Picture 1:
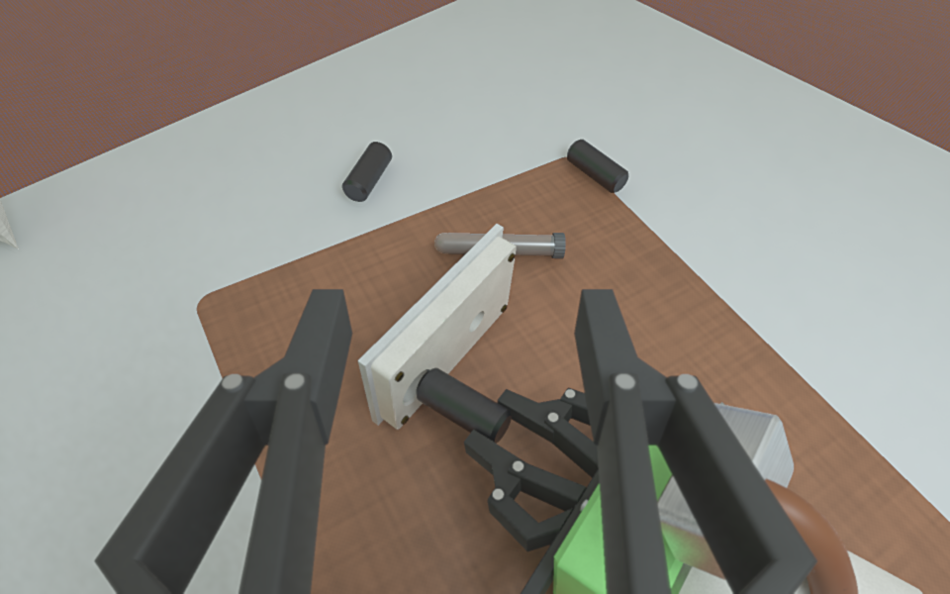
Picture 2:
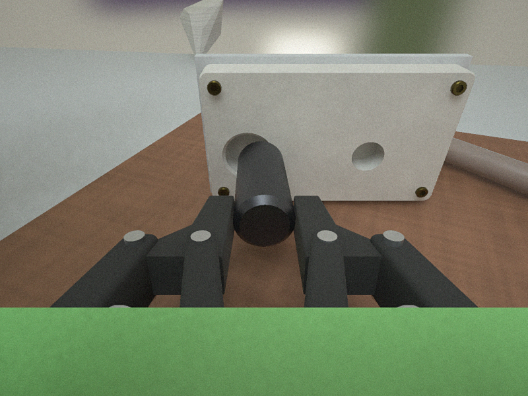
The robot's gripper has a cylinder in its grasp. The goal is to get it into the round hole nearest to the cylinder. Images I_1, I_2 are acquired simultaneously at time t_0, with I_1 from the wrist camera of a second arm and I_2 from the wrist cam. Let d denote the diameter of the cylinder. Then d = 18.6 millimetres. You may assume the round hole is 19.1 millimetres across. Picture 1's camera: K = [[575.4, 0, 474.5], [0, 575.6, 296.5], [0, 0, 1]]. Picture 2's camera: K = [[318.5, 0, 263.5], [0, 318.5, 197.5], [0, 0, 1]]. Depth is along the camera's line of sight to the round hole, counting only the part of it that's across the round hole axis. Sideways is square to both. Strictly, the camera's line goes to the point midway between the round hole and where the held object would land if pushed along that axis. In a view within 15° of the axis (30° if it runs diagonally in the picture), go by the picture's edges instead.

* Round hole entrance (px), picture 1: [417, 387]
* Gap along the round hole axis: 0.9 mm

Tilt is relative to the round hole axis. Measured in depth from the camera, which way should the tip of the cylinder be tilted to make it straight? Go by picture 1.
Toward the camera

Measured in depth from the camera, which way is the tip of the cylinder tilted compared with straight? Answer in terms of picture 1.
Away from the camera
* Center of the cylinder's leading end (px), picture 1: [425, 382]

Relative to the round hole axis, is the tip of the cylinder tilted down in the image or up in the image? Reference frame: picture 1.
Down

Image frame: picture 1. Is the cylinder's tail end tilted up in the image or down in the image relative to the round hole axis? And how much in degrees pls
Up, 4 degrees
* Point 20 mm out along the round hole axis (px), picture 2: [245, 183]
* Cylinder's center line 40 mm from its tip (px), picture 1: [492, 422]
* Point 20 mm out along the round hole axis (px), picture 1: [449, 410]
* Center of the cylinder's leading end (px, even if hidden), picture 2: [260, 160]
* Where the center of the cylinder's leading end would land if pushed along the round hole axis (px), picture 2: [260, 159]
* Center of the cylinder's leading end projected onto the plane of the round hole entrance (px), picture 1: [423, 381]

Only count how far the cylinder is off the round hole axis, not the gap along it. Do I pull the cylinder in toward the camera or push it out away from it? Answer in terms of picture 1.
Pull it in toward the camera, 3.2 mm.
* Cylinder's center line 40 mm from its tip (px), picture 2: [264, 214]
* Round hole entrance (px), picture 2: [248, 156]
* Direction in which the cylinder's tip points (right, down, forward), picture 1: [-0.82, -0.42, 0.38]

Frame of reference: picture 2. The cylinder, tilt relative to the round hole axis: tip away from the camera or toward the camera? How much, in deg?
Away, 5 degrees

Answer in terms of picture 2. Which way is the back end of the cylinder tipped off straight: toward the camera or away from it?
The back end is tipped toward the camera.

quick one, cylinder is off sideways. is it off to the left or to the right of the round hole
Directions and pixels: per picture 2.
to the right

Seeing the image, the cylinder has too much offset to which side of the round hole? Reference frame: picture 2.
The right
